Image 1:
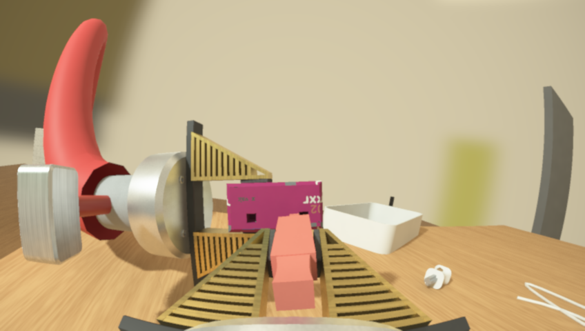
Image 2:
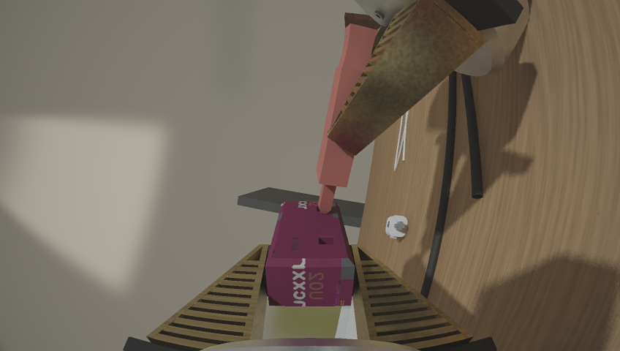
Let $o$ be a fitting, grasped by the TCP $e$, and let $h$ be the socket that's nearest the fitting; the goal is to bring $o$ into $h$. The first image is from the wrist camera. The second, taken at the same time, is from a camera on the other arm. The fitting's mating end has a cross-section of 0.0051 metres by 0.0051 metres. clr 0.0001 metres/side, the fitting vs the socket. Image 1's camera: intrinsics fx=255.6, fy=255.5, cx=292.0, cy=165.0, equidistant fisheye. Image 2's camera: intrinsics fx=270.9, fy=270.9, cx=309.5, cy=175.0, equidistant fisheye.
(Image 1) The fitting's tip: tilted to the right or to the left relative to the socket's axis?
Right
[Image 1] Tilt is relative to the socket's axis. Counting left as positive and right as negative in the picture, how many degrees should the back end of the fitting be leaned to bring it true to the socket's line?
-5°
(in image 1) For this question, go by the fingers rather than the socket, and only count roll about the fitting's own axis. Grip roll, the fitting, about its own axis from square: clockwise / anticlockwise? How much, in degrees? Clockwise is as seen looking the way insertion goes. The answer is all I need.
5 degrees anticlockwise
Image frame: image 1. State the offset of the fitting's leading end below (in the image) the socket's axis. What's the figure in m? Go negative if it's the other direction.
0.0000
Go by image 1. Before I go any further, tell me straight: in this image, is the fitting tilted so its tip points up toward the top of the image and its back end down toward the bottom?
Yes
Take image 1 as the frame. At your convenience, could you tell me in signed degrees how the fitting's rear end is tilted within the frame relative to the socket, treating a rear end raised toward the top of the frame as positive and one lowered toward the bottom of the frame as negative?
-10°
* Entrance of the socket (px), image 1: [304, 216]
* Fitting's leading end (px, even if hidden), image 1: [294, 216]
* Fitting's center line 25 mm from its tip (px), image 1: [294, 232]
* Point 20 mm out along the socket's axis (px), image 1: [309, 221]
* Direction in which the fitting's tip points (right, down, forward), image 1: [0.01, -0.10, 0.99]
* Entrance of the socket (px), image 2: [322, 208]
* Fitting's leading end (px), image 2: [323, 212]
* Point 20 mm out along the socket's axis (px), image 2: [323, 165]
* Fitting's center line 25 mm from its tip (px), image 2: [335, 157]
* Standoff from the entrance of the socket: 0.0005 m
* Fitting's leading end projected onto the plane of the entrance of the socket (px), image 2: [323, 213]
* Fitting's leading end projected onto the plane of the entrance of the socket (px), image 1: [294, 216]
